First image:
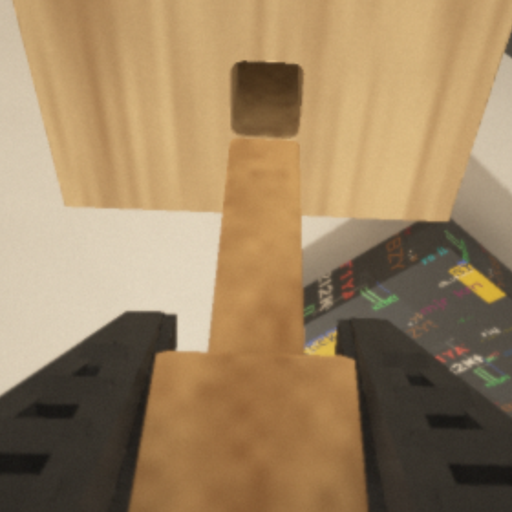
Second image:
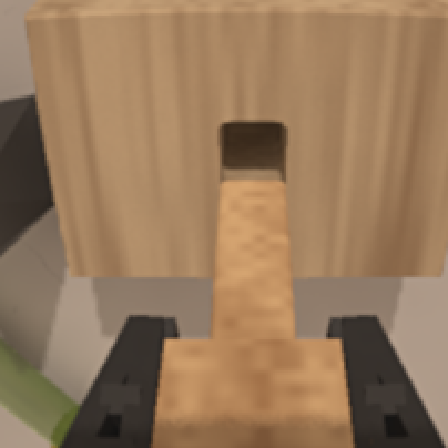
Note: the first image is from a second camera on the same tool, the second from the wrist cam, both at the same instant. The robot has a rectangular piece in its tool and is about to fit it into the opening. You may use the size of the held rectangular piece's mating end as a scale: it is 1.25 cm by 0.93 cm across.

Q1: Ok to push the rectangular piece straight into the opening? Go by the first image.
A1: Yes. It's lined up and straight, so guide it straight in.
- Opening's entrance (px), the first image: (266, 101)
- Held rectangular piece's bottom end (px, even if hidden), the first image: (263, 170)
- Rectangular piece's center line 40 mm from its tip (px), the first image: (251, 464)
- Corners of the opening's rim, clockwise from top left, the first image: (231, 60), (305, 64), (298, 138), (231, 135)
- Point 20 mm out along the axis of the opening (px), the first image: (262, 189)
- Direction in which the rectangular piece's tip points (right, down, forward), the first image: [0.00, -0.66, 0.75]
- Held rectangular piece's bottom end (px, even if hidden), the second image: (252, 214)
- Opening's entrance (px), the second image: (252, 160)
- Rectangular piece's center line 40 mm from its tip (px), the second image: (252, 437)
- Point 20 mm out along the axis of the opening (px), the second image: (252, 232)
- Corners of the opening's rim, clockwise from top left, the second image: (218, 122), (287, 122), (285, 196), (220, 196)
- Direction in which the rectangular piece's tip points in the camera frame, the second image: [0.00, -0.60, 0.80]
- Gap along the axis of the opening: 16 mm
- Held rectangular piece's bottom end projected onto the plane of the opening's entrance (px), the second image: (252, 159)
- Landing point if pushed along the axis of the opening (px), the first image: (266, 102)
